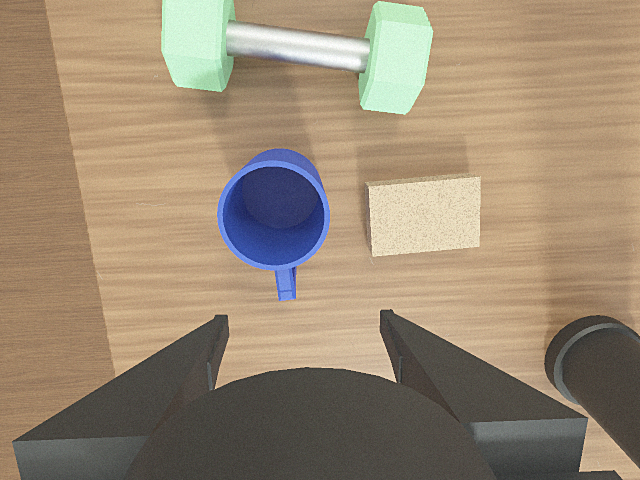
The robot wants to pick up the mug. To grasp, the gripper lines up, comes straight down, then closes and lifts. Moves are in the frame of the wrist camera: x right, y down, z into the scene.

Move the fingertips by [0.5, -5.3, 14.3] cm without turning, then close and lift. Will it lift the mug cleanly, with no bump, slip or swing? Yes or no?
Yes

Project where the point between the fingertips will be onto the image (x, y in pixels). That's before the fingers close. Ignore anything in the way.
[318, 210]
